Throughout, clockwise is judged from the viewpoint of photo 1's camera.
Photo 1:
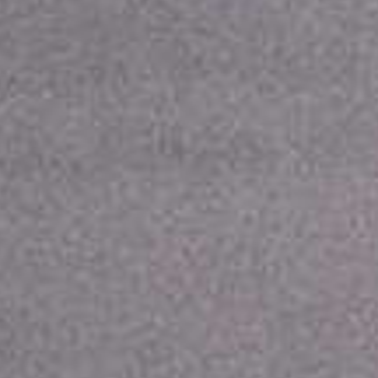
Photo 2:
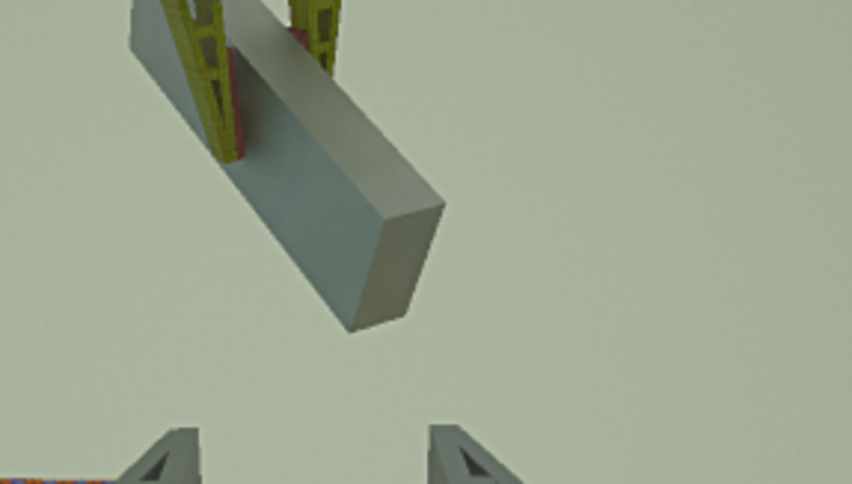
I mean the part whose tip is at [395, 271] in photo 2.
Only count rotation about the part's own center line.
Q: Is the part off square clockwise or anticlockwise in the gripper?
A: Anticlockwise
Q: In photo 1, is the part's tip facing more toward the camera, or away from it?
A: Away
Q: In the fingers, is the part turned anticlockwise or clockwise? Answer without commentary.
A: Anticlockwise
